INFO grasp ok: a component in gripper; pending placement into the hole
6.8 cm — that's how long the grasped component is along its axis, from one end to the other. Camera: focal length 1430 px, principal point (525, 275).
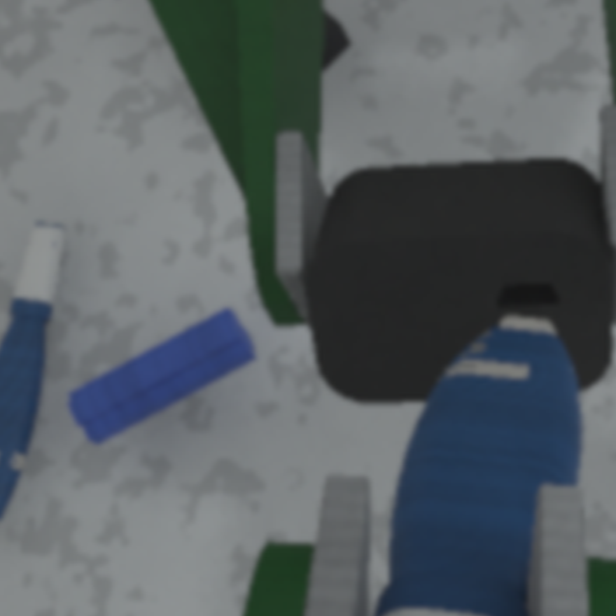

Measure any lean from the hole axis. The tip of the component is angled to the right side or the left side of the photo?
It is angled to the right side.

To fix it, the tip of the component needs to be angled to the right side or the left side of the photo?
It needs to be angled to the left side.

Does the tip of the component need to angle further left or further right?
Further left

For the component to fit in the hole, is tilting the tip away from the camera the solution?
No

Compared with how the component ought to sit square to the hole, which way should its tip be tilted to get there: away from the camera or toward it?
Toward it

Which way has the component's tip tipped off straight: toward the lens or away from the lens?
Away from the lens, by 10.3°.

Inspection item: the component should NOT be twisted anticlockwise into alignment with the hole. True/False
False

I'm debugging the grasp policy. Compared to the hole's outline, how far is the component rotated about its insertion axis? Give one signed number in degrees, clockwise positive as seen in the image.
7.6°
